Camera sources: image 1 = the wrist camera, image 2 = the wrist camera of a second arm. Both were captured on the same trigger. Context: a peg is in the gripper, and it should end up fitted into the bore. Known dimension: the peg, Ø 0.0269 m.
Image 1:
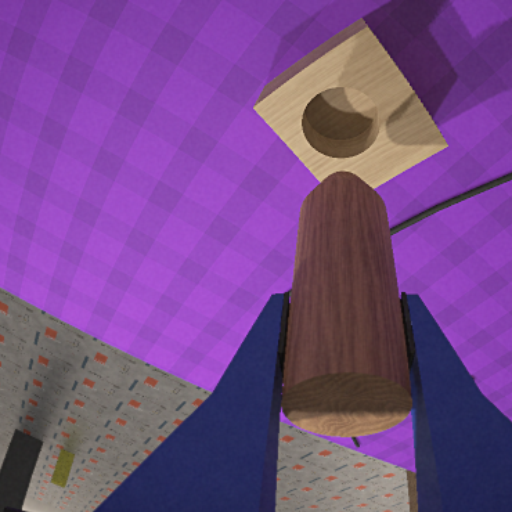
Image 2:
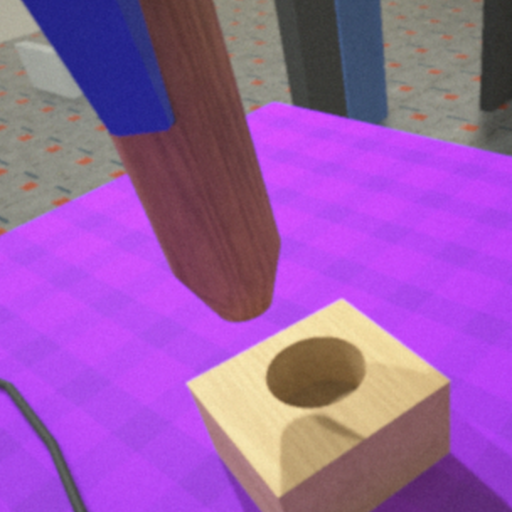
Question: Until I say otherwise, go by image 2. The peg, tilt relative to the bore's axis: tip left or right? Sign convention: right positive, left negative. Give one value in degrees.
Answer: 3
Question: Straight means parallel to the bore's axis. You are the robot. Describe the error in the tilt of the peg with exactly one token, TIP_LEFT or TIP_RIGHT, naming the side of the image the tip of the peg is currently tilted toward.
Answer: TIP_RIGHT
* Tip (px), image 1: (342, 189)
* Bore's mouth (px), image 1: (341, 123)
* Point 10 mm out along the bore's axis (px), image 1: (341, 133)
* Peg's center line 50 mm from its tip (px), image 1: (345, 295)
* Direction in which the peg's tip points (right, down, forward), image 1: [0.01, -0.77, 0.63]
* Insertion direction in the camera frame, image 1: [0.00, -0.74, 0.67]
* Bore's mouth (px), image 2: (316, 370)
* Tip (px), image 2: (245, 304)
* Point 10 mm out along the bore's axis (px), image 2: (310, 344)
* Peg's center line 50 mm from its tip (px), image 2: (175, 112)
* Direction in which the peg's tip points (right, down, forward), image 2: [0.13, 0.73, 0.67]
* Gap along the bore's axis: 26.0 mm
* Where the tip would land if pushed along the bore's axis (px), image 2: (266, 375)
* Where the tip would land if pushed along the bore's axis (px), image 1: (341, 158)
